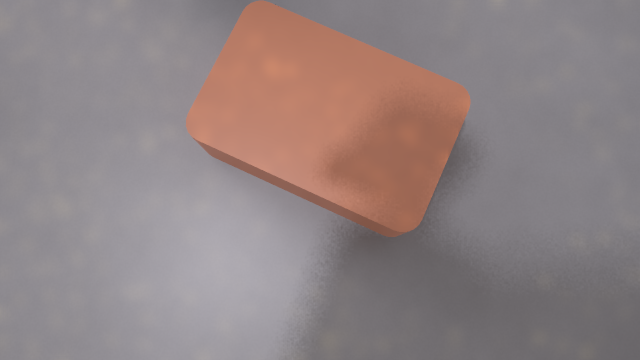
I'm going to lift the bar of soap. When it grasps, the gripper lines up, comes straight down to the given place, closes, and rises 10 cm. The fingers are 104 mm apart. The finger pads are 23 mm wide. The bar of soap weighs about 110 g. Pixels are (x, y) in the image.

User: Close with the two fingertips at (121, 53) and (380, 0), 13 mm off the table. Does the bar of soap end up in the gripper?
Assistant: No.
